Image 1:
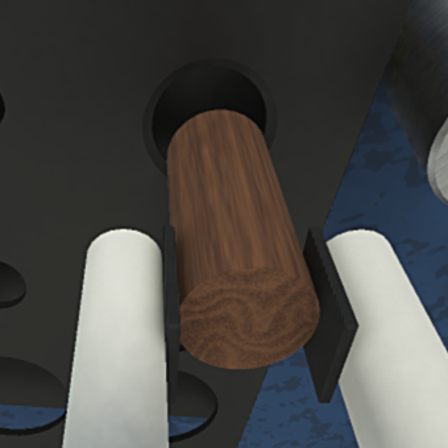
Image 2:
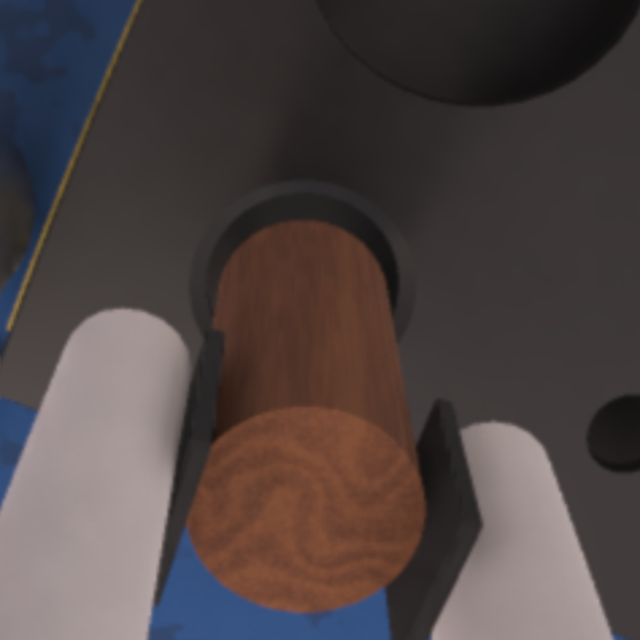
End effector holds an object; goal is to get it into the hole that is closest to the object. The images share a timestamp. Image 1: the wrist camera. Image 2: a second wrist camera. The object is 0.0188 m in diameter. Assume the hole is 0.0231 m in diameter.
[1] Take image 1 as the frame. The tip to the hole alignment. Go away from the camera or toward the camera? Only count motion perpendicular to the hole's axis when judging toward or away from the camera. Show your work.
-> Image 1: tip at [216, 158], hole at [209, 128]
Image 2: tip at [302, 301], hole at [302, 290]
Let g be the gap along the axis, d the offset away from image 1's camera, and s the offset to the right in image 1
s ≈ 0.2 mm
In image 1 it looks 5.5 mm out along the axis: 0.43 g + 0.9 d = 5.5
In image 2 it looks 1.2 mm out along the axis: 0.36 g - 0.93 d - 0.08 s = 1.2
Solving: g = 8.6 mm, d = 2.0 mm
Answer: toward
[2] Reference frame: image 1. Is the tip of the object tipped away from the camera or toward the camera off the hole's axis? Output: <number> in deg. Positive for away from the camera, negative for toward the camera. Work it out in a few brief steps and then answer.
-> Tip at [216, 158]
30 mm back along its center line: [234, 253]
If it were straight, that would be at [234, 253]
The difference has a component of 0.0 px away from the camera
At about 5.22 px/mm, that's 0.0 / 5.22 = 0.0 mm
Its tail end leans asin(0.0 / 30) = 0° that way
Answer: 0
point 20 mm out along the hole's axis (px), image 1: [219, 179]
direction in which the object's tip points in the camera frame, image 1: [0.00, -0.69, 0.73]
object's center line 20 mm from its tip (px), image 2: [303, 378]
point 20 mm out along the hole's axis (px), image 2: [303, 360]
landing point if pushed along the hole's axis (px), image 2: [302, 273]
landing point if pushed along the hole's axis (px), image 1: [212, 137]
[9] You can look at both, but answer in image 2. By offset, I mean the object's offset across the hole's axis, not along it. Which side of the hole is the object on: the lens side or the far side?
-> the lens side
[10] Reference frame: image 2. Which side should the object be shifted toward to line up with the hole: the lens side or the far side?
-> the far side
